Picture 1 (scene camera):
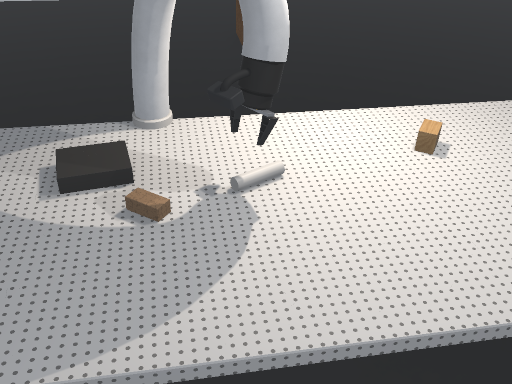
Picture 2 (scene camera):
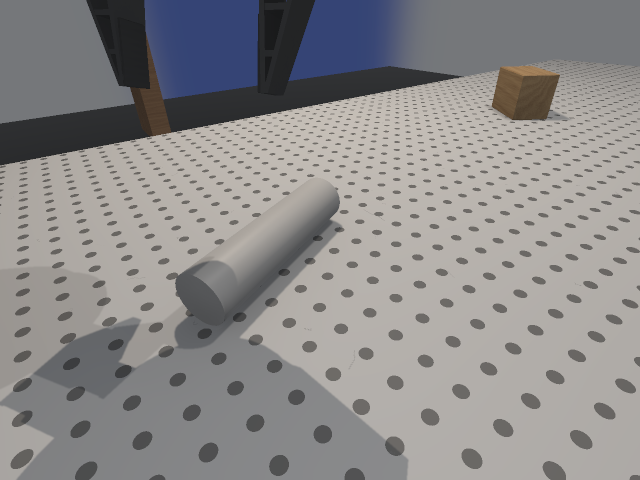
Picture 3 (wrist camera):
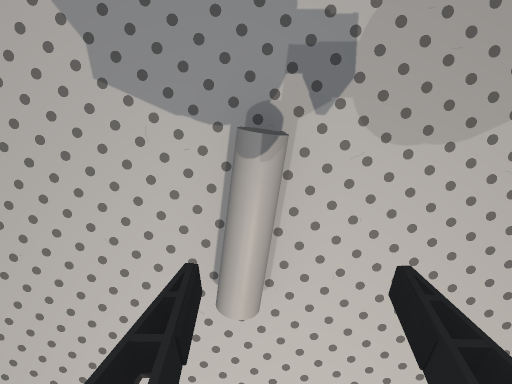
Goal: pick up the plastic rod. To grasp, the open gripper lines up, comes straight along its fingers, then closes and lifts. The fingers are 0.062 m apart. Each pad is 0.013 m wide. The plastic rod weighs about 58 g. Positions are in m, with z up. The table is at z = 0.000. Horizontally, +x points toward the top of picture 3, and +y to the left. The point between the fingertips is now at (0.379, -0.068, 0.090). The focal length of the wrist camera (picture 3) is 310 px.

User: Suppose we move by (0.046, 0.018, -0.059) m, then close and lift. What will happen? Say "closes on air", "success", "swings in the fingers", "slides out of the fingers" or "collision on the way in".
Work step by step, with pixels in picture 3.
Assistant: Open fingertips: (182, 122) and (314, 122)
Their height above the table: 0.031 m
Way in: clear.
Between the pads: nothing. They close 0.002 m short of it.
Answer: closes on air

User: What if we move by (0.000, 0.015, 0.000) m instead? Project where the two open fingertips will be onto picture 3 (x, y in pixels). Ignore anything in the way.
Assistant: (156, 277) and (346, 279)

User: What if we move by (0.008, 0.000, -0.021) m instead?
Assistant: (210, 230) and (372, 231)

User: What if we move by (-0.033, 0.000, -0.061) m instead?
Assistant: (225, 270) and (340, 271)

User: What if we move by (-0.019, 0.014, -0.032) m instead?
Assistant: (185, 276) and (325, 277)

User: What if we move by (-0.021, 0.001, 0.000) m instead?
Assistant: (199, 330) and (380, 333)

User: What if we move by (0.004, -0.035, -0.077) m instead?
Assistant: (289, 197) and (401, 197)

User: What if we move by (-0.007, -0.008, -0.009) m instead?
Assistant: (227, 282) and (401, 284)

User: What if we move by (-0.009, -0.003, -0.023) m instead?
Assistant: (220, 268) and (374, 269)
